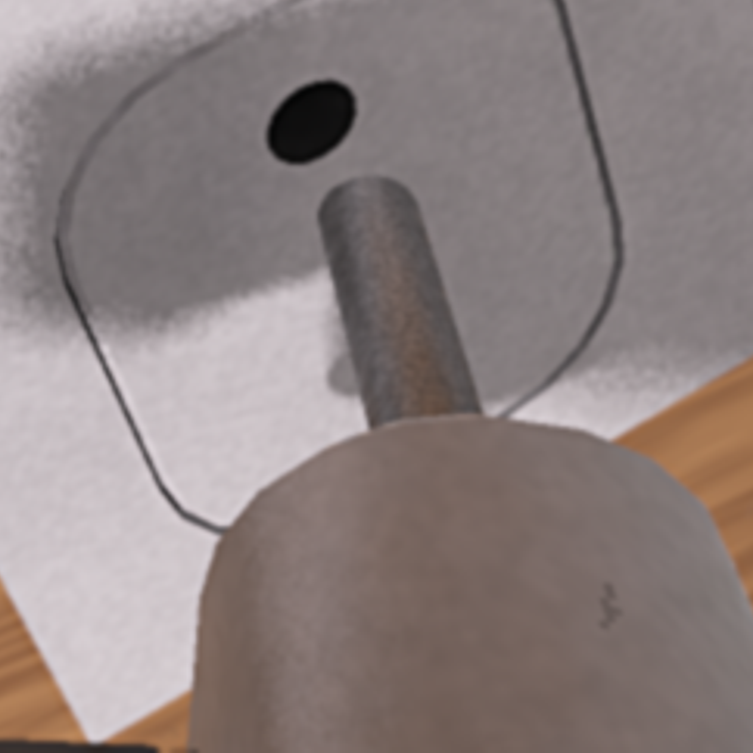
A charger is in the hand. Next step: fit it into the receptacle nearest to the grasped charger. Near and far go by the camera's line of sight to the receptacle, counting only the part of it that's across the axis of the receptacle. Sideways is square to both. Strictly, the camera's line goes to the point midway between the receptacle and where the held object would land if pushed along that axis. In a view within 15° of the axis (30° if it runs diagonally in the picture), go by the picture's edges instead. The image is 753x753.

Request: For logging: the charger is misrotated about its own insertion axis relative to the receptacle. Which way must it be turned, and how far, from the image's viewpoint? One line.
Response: counterclockwise 21 degrees

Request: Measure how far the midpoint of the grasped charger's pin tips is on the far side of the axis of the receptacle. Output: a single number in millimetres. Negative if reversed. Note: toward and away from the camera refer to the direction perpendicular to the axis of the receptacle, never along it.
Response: -3.4

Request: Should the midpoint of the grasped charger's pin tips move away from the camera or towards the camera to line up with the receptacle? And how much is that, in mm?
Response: Away, 3.4 mm

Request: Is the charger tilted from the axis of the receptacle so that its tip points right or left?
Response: Right

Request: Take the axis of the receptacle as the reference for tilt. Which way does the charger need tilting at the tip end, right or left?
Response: Left

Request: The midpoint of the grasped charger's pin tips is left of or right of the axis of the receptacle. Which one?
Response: Left

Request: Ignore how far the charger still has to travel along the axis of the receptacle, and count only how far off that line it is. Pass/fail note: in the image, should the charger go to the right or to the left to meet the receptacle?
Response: To the right

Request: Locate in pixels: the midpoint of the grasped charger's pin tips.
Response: [346, 370]

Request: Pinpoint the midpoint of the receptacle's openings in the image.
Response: [357, 252]

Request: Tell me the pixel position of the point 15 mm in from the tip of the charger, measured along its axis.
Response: [418, 666]

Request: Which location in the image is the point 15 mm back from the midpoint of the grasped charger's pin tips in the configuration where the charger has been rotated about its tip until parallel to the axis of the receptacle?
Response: [549, 647]

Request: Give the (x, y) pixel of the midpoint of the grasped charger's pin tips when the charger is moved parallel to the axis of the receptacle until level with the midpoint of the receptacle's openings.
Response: [267, 262]
